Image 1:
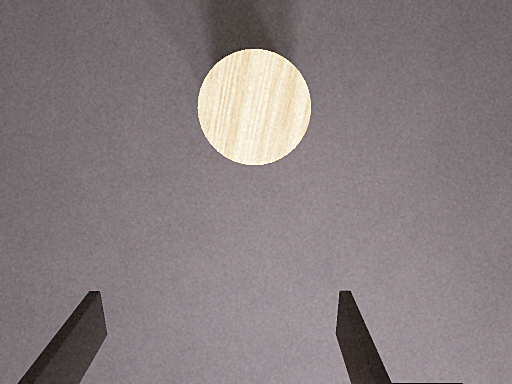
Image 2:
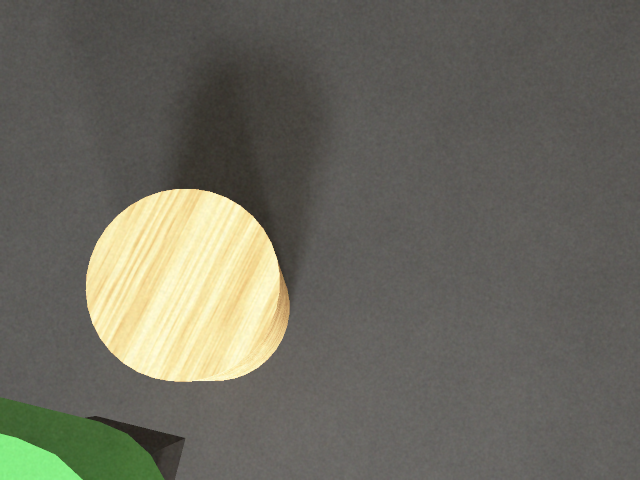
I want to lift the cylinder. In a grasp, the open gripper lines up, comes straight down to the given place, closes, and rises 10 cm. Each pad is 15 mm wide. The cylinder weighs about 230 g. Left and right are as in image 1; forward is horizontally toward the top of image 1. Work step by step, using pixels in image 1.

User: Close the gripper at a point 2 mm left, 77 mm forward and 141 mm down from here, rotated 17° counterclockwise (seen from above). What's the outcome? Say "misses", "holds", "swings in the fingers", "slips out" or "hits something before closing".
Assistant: Open fingertips: (183, 73) and (288, 37)
Their height above the table: 91 mm
Way in: clear.
The fingers overlap it by 9 mm from their tips.
They meet a corner or a slope.
That's too steep for friction to hold.
Answer: slips out
